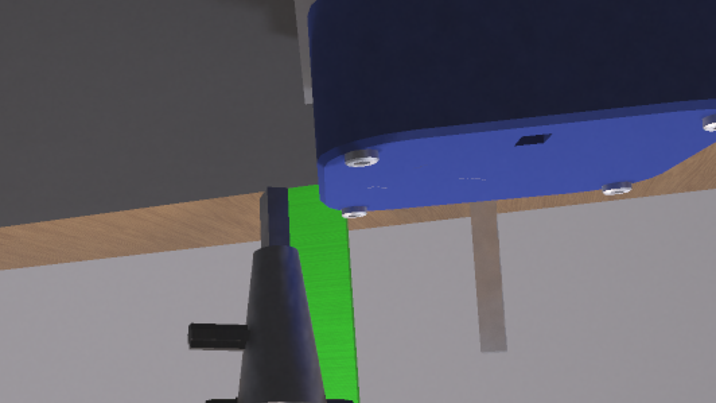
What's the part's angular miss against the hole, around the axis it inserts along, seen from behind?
19 degrees clockwise

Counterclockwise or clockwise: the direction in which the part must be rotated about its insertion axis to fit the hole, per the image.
counterclockwise

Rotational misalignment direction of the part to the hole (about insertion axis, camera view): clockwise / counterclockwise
clockwise

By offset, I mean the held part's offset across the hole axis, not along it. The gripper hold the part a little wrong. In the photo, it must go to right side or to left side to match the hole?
Right side

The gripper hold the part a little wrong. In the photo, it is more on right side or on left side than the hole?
Left side

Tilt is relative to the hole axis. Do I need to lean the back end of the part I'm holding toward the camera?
No.

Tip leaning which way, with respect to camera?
Away from the camera.

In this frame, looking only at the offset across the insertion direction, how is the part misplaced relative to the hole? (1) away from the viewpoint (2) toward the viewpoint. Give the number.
1

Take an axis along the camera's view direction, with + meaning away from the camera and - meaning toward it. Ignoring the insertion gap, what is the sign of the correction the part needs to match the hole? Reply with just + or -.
-
